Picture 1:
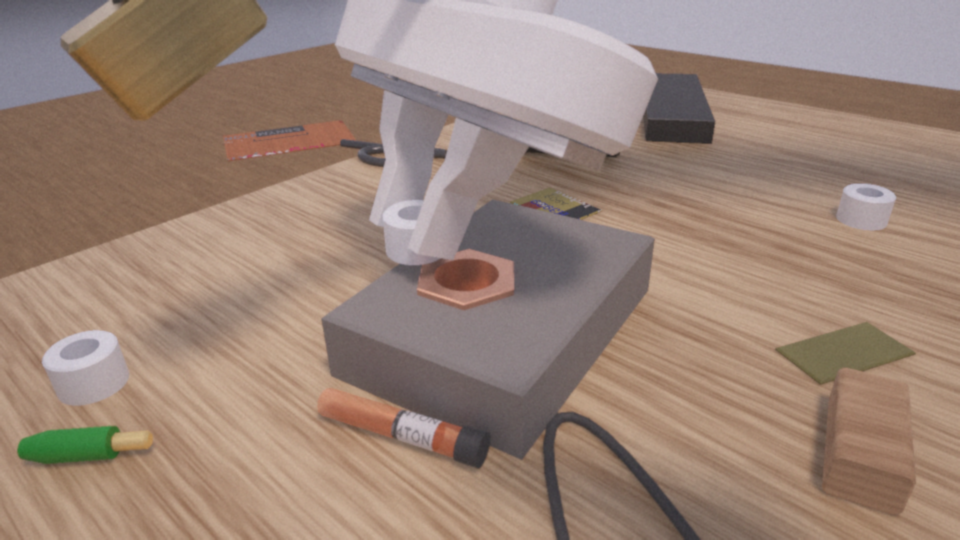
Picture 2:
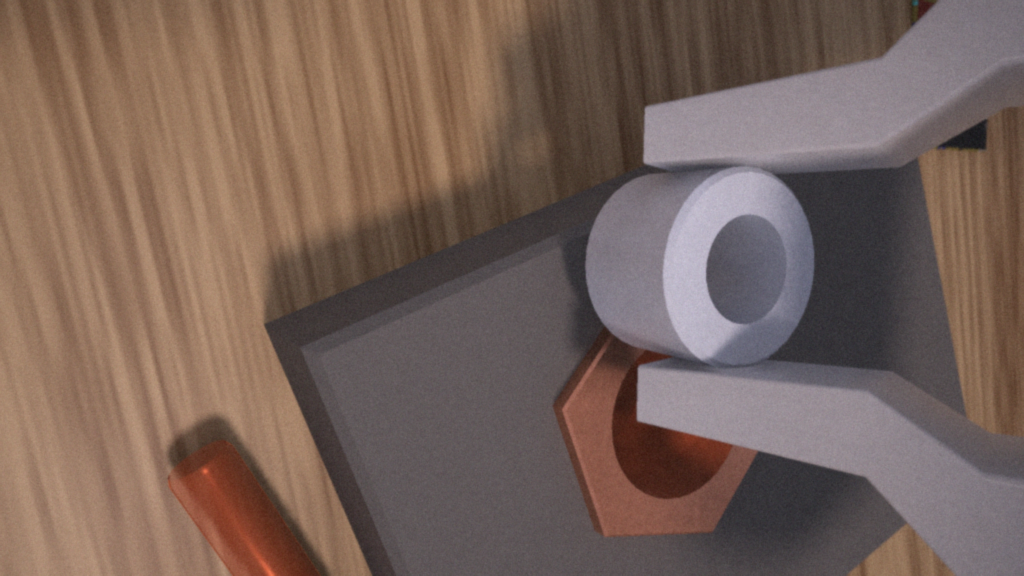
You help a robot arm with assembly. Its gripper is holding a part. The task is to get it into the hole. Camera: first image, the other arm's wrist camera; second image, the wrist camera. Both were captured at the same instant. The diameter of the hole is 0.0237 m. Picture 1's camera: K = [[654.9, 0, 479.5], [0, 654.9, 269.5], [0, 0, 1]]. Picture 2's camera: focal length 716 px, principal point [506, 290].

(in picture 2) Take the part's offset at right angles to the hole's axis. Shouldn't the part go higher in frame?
No
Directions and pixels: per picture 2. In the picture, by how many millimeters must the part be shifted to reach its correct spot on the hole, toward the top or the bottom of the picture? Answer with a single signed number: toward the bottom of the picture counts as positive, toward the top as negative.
+20 mm
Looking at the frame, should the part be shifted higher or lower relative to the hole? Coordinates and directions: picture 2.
Lower
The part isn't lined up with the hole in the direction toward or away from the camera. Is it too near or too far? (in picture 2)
Too near
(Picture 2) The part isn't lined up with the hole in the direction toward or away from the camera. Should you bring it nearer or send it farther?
Farther
